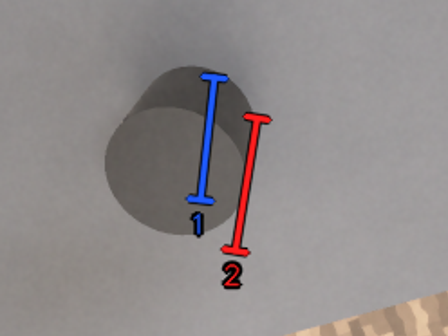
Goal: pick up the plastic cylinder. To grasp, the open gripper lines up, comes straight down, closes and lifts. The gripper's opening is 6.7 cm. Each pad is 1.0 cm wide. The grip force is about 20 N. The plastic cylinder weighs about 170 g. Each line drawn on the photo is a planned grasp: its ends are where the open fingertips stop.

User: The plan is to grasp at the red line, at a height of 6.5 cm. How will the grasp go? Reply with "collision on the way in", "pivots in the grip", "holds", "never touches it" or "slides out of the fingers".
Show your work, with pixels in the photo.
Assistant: Open fingertips: (235, 250) and (257, 118)
Way in: clear.
Between the pads: nothing. They close 0.2 cm short of it.
Answer: never touches it
